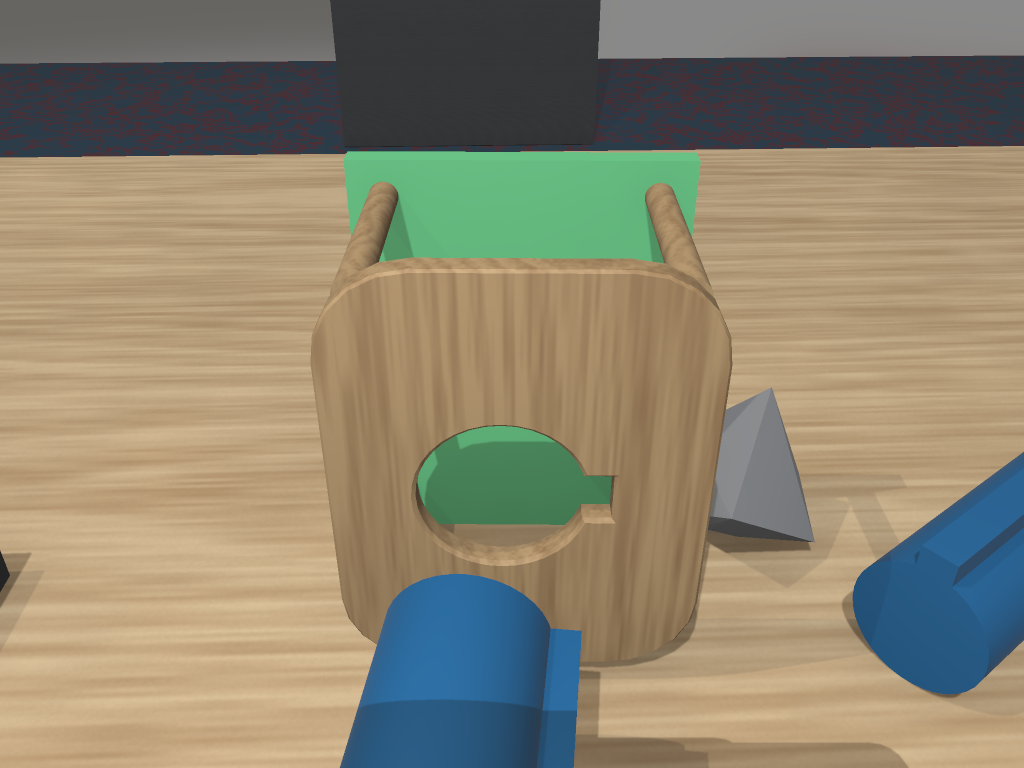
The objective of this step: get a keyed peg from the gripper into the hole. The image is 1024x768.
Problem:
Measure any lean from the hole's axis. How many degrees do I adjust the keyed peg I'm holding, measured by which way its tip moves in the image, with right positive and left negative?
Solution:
-6°
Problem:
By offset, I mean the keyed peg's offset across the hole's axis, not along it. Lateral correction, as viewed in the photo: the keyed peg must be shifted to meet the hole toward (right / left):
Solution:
Right
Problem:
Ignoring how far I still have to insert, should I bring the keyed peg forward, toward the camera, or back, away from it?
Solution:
I should bring it forward.
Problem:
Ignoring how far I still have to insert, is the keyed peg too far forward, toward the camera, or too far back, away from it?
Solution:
It's too far back.
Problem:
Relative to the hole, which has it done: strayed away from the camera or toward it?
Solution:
away
